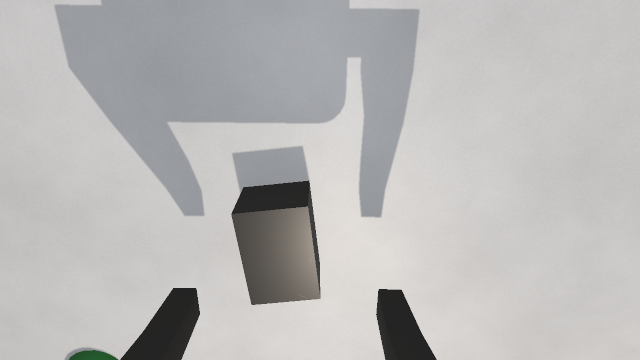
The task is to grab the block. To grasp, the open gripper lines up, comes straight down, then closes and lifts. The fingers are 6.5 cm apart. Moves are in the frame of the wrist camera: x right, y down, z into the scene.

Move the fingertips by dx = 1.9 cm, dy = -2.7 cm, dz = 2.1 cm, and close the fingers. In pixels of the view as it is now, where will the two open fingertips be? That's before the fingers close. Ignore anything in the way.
(259, 219) and (413, 220)

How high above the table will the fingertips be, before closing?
0.6 cm

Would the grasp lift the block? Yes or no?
No

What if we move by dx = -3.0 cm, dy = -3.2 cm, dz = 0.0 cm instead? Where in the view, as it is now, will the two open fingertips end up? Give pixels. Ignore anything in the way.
(116, 212) and (295, 214)
